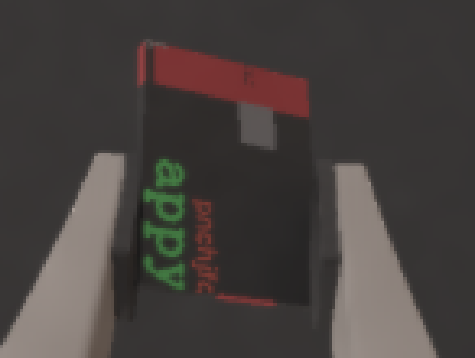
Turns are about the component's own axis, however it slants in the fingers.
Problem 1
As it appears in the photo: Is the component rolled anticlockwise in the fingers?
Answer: no
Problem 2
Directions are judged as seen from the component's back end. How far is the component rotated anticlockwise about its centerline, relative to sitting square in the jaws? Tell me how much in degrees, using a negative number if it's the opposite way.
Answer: -28
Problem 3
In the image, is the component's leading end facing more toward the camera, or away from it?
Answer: away
